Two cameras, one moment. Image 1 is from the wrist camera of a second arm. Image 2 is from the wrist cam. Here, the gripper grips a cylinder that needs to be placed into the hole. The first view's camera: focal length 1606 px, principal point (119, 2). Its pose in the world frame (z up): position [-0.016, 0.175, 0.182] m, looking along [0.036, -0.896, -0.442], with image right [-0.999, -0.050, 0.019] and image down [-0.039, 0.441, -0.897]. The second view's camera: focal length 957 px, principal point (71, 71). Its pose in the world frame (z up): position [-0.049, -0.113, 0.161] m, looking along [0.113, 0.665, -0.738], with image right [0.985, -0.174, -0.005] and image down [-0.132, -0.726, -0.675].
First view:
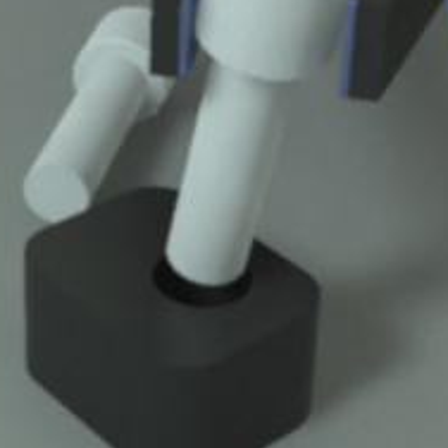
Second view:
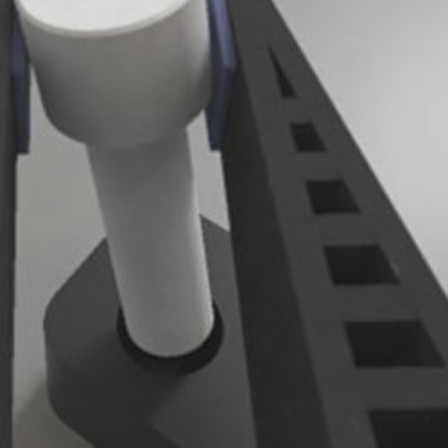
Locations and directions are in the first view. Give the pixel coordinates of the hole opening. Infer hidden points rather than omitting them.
(202, 276)

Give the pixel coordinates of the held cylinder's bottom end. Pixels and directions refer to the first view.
(206, 254)

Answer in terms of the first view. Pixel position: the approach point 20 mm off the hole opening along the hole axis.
(207, 173)

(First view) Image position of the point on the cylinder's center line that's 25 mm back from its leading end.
(235, 142)

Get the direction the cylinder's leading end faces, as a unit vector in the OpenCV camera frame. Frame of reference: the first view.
[-0.15, 0.79, 0.59]

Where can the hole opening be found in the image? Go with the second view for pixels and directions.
(170, 325)

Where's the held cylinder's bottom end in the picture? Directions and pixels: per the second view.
(169, 318)

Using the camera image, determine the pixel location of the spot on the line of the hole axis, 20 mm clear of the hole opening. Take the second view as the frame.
(180, 257)

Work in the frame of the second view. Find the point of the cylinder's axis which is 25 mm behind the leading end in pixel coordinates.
(149, 207)

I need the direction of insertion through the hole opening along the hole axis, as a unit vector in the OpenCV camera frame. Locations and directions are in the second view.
[0.01, 0.67, 0.74]

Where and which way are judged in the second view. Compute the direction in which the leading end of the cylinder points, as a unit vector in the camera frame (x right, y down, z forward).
[0.17, 0.77, 0.62]

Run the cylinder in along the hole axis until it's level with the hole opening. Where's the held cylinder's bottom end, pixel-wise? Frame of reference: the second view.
(167, 330)

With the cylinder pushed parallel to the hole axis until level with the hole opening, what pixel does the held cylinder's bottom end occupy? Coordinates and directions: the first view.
(205, 274)

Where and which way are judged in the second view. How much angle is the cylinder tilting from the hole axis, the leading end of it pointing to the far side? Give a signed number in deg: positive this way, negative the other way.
-7

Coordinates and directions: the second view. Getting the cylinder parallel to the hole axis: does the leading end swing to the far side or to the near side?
Far side

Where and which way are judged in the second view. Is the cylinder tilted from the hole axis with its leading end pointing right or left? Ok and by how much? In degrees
11° right

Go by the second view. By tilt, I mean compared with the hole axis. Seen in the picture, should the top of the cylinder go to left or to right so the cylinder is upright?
right

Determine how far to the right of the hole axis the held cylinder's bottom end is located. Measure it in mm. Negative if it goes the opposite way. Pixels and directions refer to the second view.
0

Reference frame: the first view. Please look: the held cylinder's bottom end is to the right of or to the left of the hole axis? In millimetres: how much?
1 mm right
